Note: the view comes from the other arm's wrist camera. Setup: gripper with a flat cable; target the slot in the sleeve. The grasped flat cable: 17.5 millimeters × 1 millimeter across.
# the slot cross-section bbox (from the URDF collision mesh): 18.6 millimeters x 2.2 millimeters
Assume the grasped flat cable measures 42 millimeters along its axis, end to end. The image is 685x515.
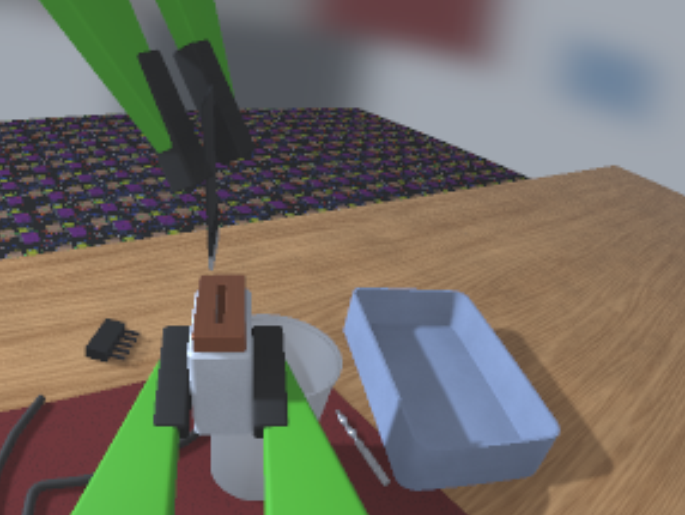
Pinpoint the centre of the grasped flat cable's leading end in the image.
[214, 251]
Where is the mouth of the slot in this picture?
[220, 302]
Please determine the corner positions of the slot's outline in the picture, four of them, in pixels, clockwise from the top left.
[218, 283], [226, 283], [223, 322], [215, 322]
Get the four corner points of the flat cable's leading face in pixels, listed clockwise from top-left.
[216, 234], [219, 234], [213, 270], [209, 270]
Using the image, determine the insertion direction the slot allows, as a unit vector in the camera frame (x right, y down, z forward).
[0.02, 0.92, 0.40]
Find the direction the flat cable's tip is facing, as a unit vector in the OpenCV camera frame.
[0.02, 0.88, 0.48]
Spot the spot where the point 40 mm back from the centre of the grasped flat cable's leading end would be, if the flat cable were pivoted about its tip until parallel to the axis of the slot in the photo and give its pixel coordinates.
[208, 101]
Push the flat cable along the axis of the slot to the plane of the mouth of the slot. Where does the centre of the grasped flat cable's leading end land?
[216, 288]
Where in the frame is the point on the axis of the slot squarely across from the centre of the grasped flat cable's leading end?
[219, 264]
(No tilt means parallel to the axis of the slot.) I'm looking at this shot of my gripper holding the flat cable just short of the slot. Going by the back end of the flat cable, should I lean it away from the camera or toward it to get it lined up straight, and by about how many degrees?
Away from the camera, 5°
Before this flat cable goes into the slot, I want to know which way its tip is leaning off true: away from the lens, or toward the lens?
Away from the lens
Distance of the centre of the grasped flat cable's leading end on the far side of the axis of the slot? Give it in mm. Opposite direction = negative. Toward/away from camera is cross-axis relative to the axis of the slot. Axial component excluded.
+7.3
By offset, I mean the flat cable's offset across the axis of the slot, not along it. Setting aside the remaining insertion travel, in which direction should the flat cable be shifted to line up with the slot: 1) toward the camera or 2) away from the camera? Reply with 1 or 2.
1
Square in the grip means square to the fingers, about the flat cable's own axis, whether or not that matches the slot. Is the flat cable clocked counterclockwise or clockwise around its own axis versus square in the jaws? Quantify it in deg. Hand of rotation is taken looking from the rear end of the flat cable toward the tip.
counterclockwise, 24°
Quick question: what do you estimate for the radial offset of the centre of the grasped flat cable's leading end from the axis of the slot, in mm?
7.4 mm
